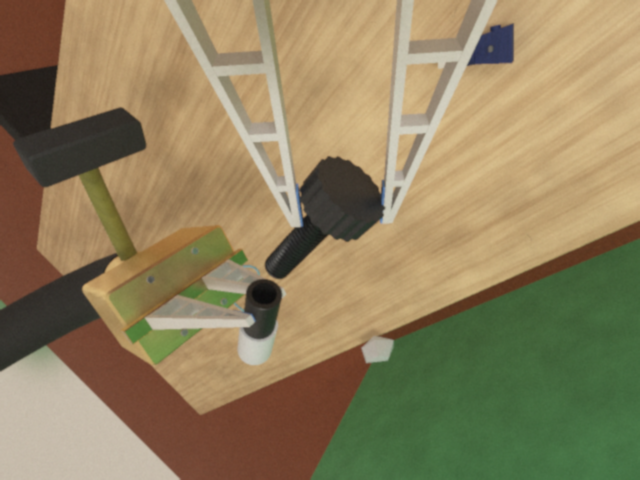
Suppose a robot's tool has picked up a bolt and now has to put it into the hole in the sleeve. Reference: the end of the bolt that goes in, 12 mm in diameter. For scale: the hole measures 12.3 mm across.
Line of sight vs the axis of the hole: 32 degrees
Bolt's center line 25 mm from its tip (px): [305, 237]
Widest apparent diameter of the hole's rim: 25 px
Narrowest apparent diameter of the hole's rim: 22 px
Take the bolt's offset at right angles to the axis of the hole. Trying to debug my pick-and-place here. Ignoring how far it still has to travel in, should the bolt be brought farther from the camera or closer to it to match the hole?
Farther
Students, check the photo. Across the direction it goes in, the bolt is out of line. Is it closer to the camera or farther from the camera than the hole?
Closer
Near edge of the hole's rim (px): [262, 304]
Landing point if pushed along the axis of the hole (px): [270, 297]
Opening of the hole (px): [264, 293]
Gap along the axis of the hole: 25 mm
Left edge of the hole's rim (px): [251, 291]
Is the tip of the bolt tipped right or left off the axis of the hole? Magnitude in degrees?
21 degrees left
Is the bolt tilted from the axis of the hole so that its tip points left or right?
Left
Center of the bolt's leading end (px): [276, 268]
